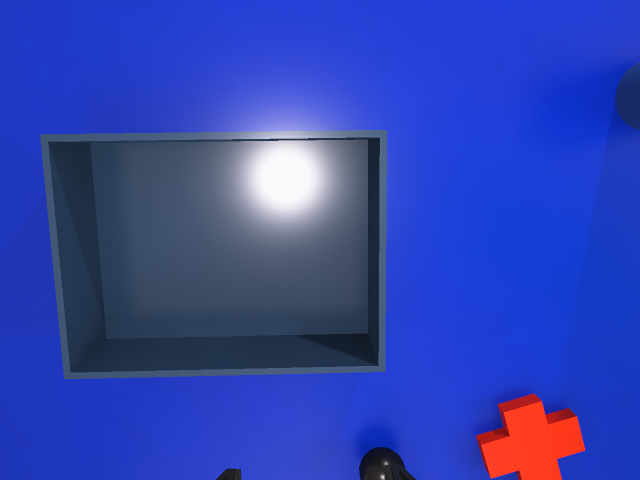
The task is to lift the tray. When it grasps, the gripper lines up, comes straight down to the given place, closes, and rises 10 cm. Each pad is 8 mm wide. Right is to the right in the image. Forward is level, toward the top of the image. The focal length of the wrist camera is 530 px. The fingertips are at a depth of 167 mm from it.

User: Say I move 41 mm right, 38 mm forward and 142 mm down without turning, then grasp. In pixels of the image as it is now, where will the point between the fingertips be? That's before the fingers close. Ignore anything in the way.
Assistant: [381, 263]

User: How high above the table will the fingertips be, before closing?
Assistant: 64 mm

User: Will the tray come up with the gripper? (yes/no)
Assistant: no
